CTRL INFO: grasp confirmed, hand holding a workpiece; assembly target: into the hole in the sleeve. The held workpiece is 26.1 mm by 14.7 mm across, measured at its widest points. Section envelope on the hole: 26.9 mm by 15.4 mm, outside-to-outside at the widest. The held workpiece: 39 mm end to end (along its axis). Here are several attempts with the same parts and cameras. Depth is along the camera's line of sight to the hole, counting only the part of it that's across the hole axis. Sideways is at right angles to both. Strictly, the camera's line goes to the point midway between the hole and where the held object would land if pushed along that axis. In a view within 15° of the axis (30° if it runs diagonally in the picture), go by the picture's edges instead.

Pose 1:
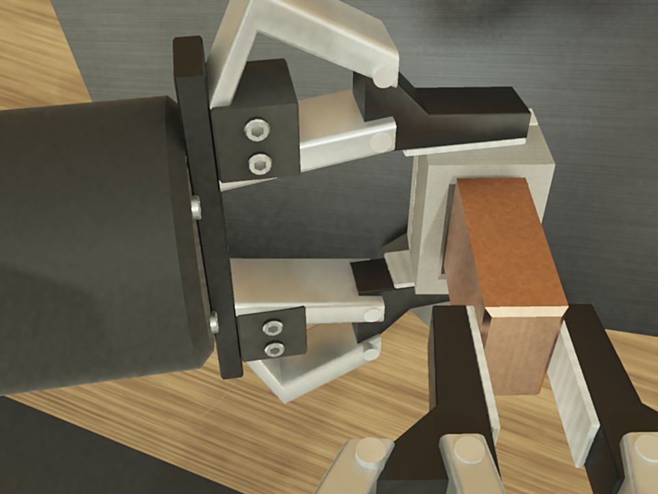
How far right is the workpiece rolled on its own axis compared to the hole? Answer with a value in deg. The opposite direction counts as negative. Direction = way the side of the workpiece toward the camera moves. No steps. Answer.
0

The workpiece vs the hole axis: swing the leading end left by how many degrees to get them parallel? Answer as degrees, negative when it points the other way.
1

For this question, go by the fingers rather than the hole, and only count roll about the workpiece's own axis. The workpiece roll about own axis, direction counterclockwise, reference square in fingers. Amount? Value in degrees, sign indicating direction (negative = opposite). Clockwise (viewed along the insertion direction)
0

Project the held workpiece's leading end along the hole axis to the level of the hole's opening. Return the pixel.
[481, 218]

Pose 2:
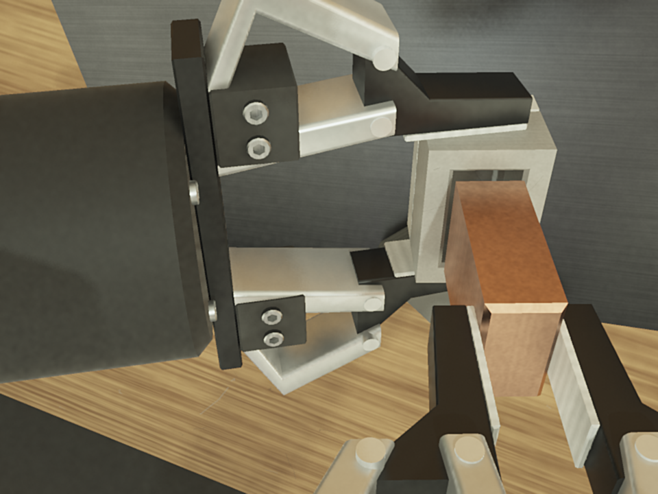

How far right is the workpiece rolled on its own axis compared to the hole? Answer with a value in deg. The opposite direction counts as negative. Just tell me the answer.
0

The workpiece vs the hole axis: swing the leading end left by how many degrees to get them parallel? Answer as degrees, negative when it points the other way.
0

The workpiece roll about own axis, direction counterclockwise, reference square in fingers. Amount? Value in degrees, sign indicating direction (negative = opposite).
0

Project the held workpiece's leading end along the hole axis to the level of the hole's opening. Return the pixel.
[480, 220]

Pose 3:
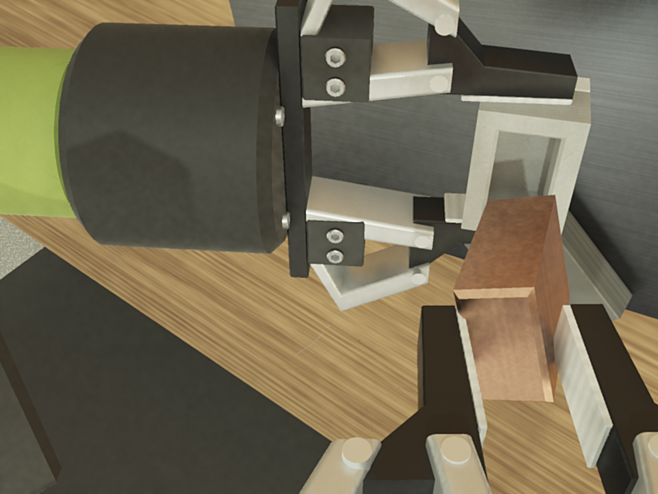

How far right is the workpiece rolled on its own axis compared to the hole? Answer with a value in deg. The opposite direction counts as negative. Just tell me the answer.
-19

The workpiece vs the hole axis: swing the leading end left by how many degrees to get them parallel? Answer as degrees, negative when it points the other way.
5

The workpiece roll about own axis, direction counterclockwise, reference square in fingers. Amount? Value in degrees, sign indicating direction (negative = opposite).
16

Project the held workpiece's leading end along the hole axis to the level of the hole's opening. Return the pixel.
[535, 169]

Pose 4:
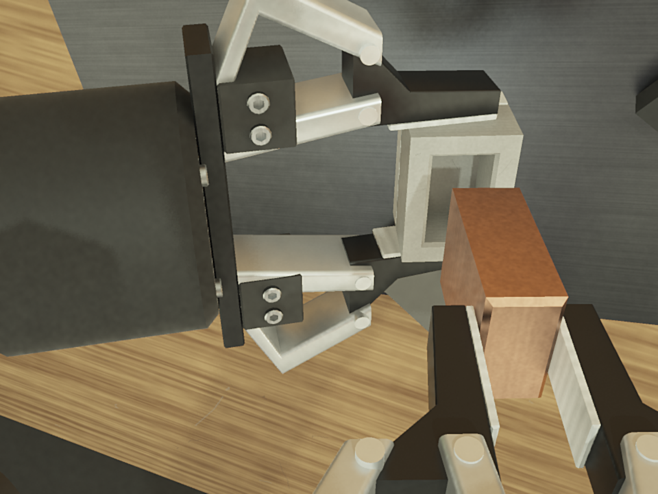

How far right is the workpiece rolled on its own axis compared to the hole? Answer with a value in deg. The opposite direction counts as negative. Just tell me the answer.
1

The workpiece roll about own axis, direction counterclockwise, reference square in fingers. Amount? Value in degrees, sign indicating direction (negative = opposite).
-1

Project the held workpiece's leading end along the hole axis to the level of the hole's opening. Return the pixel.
[461, 184]

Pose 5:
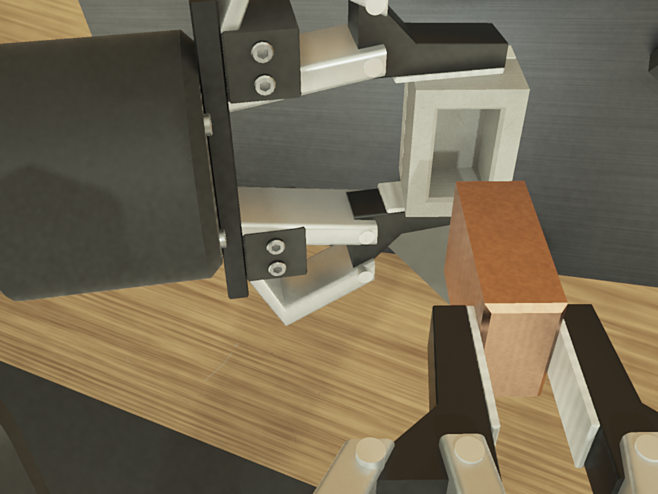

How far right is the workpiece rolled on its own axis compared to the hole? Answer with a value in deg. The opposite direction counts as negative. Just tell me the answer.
0

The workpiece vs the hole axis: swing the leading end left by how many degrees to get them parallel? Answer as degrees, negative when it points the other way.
0

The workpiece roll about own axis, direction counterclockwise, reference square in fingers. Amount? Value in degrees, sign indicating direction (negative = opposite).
0

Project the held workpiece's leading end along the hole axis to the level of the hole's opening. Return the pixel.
[463, 157]

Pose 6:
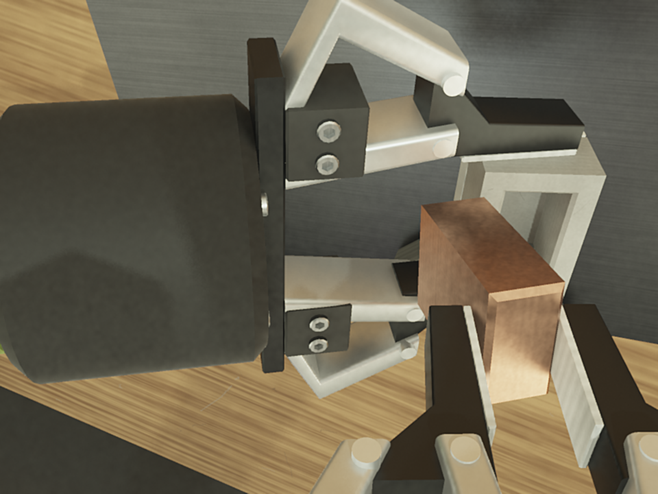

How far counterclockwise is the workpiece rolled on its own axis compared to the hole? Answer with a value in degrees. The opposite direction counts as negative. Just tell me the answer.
3

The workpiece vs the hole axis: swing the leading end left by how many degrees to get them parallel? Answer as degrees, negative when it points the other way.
-15

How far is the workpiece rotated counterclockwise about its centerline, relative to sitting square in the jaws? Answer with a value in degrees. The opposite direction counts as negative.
1

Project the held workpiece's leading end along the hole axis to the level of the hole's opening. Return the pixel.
[444, 233]
